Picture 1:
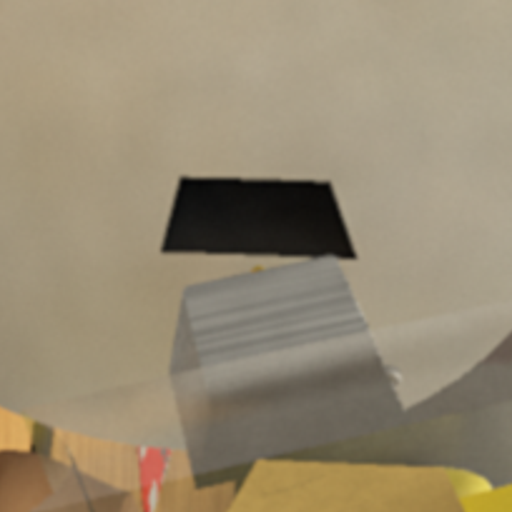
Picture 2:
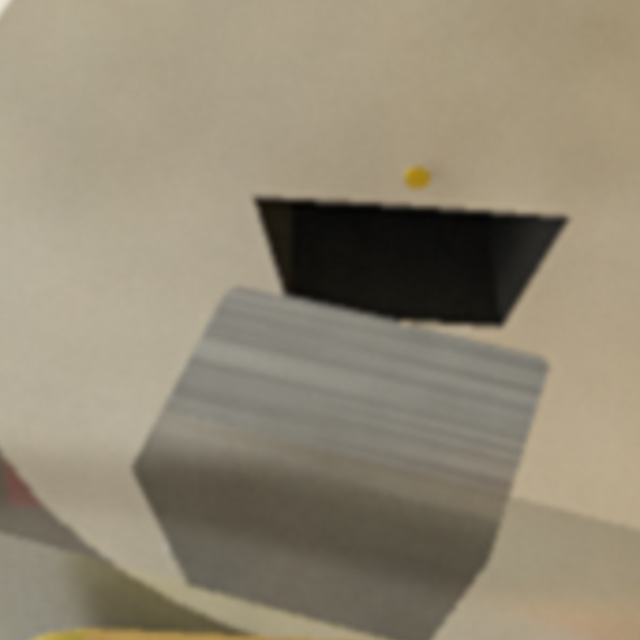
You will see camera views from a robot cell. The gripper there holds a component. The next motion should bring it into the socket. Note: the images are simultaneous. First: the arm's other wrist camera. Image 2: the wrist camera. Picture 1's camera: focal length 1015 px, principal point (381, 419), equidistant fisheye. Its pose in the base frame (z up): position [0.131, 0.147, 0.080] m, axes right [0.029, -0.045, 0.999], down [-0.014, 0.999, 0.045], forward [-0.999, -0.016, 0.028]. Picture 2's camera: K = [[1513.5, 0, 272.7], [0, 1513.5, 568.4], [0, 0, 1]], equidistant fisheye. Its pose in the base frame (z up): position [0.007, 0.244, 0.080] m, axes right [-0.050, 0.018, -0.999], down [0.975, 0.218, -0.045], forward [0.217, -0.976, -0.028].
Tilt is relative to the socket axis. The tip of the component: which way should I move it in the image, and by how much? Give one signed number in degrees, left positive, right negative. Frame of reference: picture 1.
-17°

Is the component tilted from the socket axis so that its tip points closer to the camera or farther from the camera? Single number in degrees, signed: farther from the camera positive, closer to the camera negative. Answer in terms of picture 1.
+6

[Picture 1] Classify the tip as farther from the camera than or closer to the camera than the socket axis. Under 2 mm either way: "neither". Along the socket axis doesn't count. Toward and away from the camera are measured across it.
neither

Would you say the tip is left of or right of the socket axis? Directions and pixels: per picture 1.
Right

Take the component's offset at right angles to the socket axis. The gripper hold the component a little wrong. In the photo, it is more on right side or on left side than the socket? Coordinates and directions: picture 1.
Right side

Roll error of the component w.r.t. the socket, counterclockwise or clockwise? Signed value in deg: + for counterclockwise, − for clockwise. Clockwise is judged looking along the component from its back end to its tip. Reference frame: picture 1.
+3

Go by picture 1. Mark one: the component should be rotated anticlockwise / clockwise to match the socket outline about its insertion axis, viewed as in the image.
clockwise
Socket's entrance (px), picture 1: (256, 218)
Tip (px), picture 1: (263, 306)
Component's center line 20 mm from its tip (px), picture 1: (305, 434)
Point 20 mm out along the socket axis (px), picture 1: (237, 334)
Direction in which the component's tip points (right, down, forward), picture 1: [-0.29, -0.72, 0.63]
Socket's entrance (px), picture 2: (405, 265)
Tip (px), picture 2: (385, 373)
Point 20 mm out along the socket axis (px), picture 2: (417, 440)
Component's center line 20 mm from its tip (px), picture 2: (301, 577)
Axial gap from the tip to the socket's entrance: 14 mm
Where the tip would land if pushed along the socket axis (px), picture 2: (379, 252)
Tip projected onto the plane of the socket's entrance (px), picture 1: (274, 226)
